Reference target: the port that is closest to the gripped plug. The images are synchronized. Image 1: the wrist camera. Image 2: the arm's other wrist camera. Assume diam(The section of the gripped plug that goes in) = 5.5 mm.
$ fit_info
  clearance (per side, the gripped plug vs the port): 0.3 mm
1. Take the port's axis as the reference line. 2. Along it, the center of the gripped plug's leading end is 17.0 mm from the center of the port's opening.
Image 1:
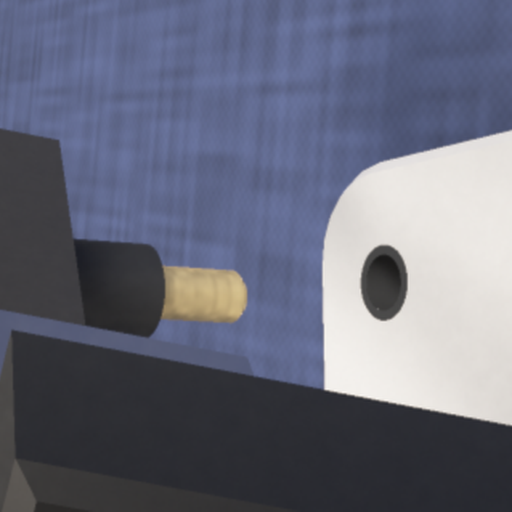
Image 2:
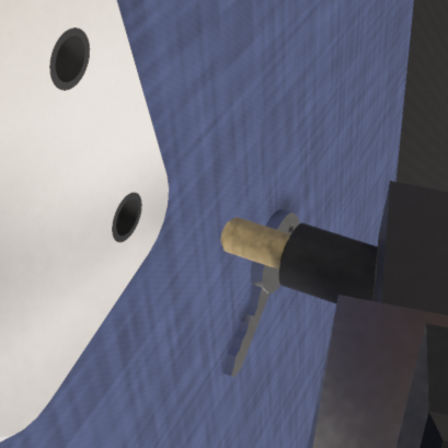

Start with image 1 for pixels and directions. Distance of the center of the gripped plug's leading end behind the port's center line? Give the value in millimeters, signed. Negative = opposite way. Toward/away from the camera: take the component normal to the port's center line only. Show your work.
Image 1: leading end at [237, 297], port at [383, 282]
Image 2: leading end at [226, 232], port at [127, 217]
Let g be the gap along the axis, d the offset away from image 1's camera, and s the offset downward in image 1
s ≈ 2.5 mm
In image 1 it looks 14.5 mm out along the axis: 0.81 g + 0.59 d - 0.01 s = 14.5
In image 2 it looks -2.5 mm across the axis (down is positive): -0.81 d - 0.58 s = -2.5
Solving: g = 17.0 mm, d = 1.3 mm
Answer: 1.3
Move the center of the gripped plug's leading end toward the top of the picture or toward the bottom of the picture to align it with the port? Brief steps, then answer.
Leading end at [237, 297], port at [383, 282]
Gap along the axis ≈ 17.0 mm
Pushed straight in, it lands at [375, 305]
Its miss has a component of 23.2 px toward the bottom of the picture
Scale that way ≈ 9.26 px/mm
Offset = 23.2 / 9.26 = 2.5 mm
Answer: up
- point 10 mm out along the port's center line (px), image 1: [303, 277]
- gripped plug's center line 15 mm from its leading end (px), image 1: [107, 289]
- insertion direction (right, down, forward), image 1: [0.95, 0.09, 0.30]
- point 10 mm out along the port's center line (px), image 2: [183, 236]
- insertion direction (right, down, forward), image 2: [-0.93, -0.28, 0.22]
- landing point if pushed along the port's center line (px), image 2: [129, 200]
